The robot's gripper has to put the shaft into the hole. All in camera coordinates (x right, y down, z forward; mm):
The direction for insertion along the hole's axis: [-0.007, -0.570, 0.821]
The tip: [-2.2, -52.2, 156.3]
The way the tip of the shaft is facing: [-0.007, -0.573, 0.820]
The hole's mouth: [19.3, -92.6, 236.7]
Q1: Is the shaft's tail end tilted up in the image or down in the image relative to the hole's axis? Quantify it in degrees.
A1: Down, 0.2°

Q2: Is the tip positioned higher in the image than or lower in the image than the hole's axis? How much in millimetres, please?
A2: Higher, 12.6 mm

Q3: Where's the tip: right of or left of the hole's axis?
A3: Left
